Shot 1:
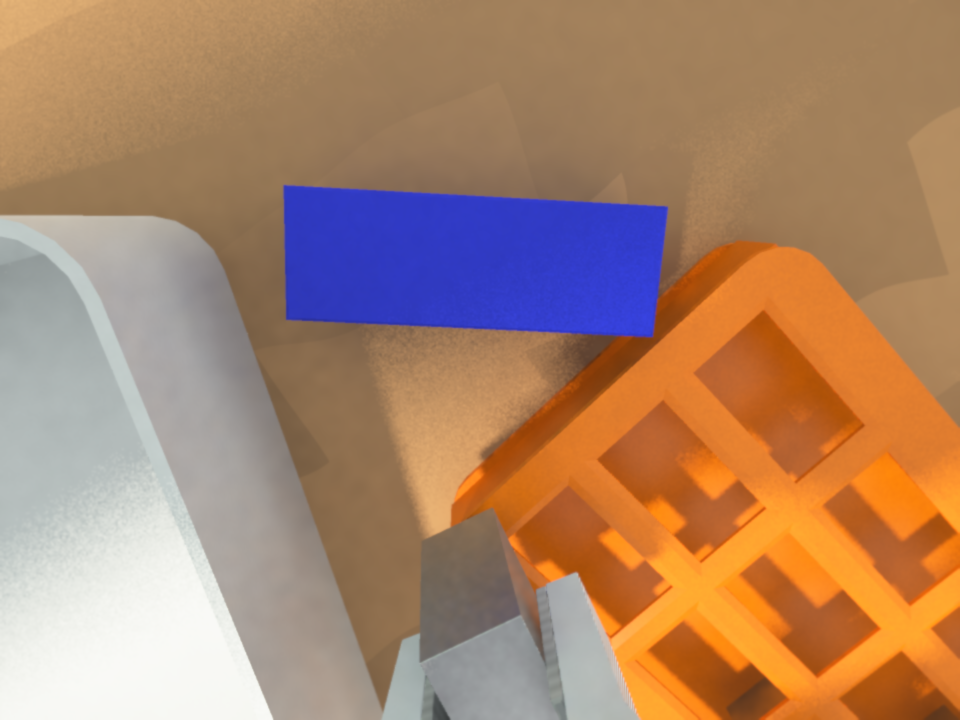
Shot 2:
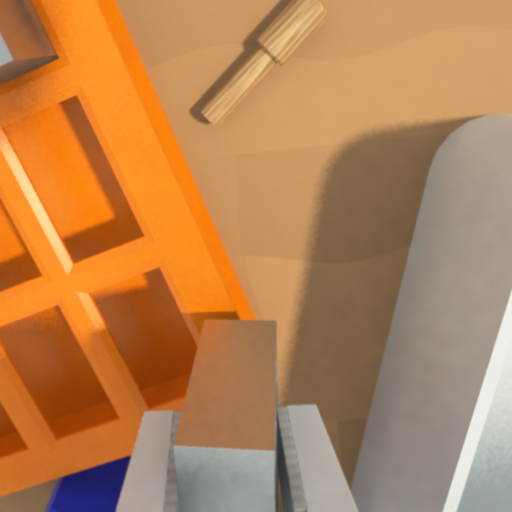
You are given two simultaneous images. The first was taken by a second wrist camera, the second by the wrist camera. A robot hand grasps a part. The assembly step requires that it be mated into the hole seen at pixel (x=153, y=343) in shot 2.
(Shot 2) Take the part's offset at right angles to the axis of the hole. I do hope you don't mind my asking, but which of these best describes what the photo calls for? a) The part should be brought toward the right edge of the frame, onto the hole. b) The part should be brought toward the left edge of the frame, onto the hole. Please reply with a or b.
b
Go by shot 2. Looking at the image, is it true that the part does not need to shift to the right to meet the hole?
Yes
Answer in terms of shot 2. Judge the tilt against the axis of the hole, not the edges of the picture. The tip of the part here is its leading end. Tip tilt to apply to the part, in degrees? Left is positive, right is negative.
+4°
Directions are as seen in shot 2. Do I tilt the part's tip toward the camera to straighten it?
No.
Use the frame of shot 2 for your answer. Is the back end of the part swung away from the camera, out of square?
Yes
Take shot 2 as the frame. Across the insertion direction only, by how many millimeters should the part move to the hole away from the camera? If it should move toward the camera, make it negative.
-4.0 mm
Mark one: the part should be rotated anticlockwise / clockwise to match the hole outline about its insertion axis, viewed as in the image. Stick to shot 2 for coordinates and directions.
anticlockwise
